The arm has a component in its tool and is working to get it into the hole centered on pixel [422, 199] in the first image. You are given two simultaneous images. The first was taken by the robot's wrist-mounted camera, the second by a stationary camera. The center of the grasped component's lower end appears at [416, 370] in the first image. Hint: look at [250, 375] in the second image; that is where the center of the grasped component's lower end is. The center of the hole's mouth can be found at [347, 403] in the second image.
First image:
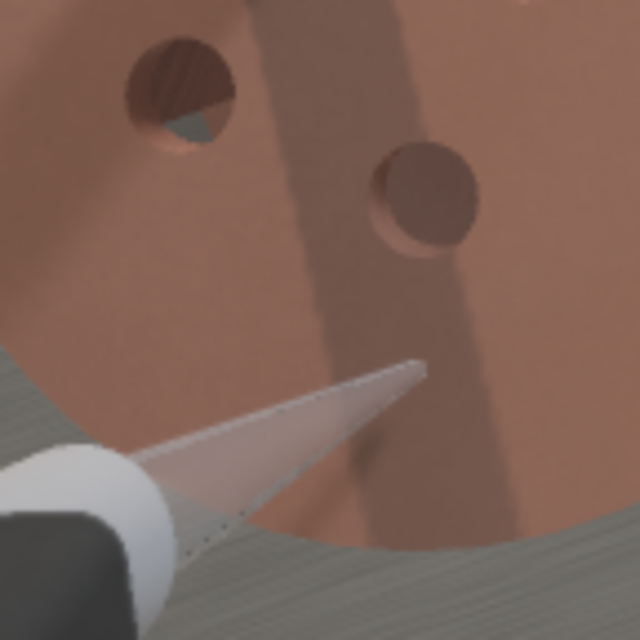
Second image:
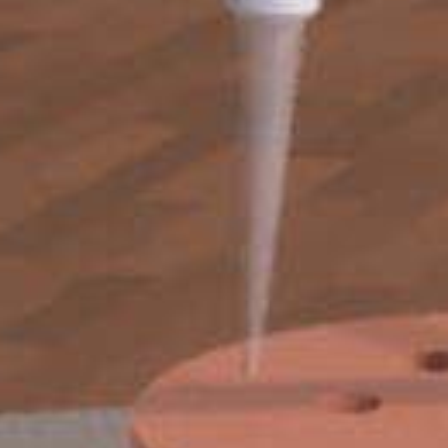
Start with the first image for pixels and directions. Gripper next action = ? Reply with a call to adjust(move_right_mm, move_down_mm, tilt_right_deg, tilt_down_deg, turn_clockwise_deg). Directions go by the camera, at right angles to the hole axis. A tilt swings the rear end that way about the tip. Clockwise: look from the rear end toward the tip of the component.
adjust(-0.8, -8.9, 1, 5, 0)
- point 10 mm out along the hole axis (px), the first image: [353, 240]
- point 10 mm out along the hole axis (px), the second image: [344, 298]
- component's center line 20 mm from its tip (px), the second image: [262, 165]
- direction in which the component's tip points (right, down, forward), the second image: [-0.05, 0.98, 0.18]
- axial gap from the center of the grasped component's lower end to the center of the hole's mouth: 2 mm
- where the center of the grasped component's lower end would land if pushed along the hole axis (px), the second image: [250, 401]
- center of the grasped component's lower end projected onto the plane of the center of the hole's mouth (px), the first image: [433, 357]
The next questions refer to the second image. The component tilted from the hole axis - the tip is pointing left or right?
left
